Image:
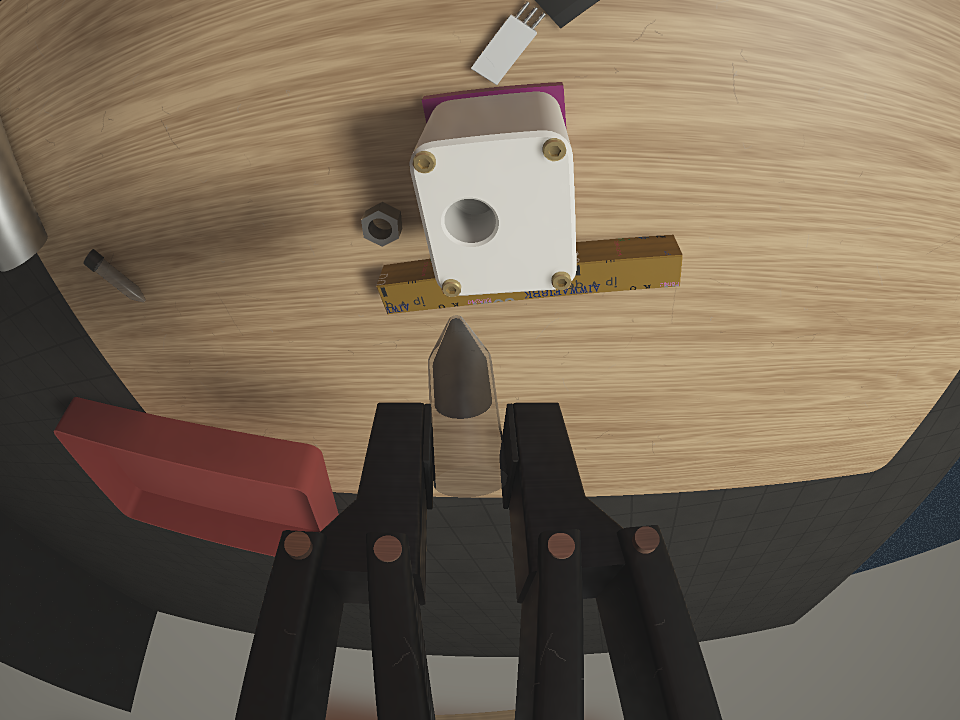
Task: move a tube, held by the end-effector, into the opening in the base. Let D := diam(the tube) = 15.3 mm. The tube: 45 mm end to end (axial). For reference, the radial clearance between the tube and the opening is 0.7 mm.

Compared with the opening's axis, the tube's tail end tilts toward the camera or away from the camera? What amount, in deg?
Away, 4 deg
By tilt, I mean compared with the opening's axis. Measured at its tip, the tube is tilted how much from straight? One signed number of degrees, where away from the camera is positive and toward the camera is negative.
-4°
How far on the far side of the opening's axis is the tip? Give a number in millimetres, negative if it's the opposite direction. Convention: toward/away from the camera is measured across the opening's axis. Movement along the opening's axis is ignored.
4.0
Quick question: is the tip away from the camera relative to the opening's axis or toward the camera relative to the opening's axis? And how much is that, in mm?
Away, 4.0 mm
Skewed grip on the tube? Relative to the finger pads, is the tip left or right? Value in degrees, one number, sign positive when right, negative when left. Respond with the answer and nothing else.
-3
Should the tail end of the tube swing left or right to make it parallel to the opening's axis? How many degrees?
Left, 9 deg
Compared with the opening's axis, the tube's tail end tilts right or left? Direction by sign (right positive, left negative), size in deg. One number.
9
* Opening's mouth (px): [469, 223]
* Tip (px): [455, 320]
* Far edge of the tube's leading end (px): [455, 325]
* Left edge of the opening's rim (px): [444, 219]
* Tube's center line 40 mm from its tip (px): [468, 459]
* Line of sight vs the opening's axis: 30 deg
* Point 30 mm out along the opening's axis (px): [461, 278]
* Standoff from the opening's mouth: 42.7 mm
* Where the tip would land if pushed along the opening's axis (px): [468, 233]
